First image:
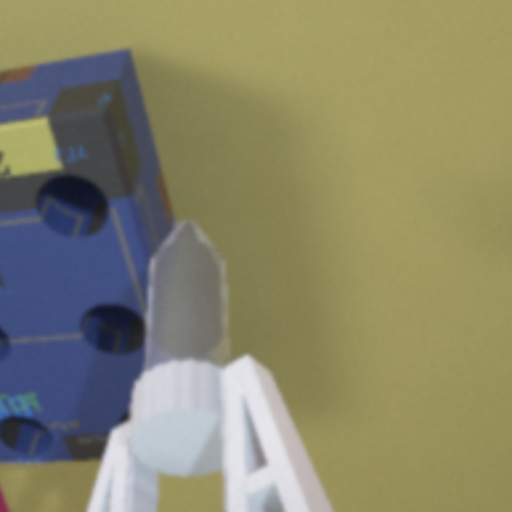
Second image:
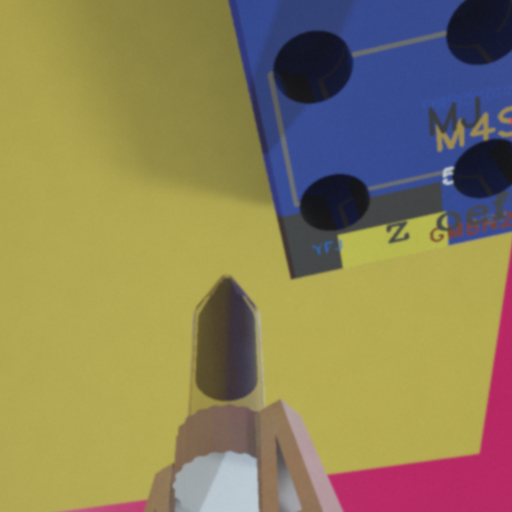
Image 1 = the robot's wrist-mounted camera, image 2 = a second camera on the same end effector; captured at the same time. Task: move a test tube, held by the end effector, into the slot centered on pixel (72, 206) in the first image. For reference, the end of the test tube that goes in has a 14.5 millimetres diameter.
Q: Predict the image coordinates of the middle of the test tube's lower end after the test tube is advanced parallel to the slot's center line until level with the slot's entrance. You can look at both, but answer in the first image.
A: (194, 183)

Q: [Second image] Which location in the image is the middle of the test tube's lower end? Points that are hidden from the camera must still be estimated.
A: (226, 280)

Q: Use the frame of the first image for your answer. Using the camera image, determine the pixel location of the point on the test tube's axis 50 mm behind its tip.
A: (187, 418)

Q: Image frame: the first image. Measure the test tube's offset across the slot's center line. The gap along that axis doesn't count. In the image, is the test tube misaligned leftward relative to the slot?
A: No

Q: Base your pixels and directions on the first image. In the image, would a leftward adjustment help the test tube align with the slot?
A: Yes

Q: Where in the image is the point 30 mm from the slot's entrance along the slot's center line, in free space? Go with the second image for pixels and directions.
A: (363, 287)

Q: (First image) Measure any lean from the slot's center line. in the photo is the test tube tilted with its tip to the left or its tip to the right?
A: left

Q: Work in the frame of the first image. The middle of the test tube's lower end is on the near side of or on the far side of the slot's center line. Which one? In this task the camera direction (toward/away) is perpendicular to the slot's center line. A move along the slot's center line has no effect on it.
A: Near side

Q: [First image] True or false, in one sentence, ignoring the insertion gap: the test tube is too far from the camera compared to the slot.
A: False, it is not too far from the camera.

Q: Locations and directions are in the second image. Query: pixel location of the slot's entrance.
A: (334, 203)

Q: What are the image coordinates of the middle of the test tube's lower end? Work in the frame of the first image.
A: (187, 226)

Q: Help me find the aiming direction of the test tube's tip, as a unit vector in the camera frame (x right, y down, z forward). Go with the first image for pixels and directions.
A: [0.00, -0.52, 0.85]

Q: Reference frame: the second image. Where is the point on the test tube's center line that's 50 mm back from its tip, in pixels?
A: (226, 461)

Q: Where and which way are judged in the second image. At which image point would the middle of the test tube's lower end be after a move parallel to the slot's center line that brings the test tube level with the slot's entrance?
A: (220, 234)

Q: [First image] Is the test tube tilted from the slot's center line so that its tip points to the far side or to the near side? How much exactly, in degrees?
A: Near side, 3°
